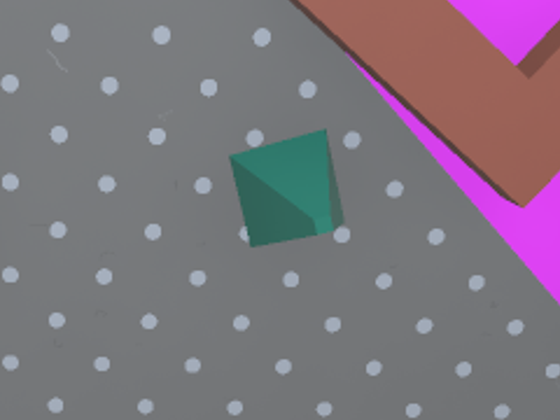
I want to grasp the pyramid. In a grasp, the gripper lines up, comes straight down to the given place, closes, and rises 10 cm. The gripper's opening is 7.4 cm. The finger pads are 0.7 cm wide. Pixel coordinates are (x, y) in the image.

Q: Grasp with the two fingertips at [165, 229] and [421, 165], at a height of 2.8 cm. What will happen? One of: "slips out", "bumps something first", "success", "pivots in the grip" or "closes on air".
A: success
